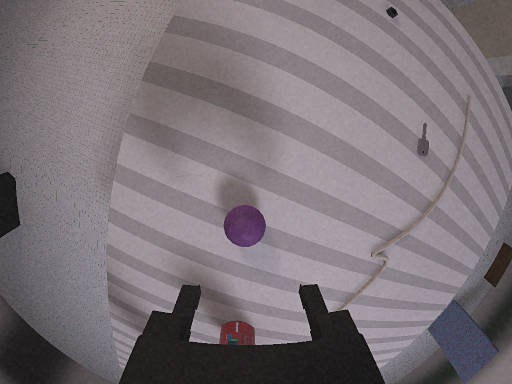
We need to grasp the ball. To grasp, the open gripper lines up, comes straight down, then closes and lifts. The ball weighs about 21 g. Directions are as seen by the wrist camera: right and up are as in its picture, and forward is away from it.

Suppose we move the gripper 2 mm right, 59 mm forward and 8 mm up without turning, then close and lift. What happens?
The fingers miss it, and close on air.
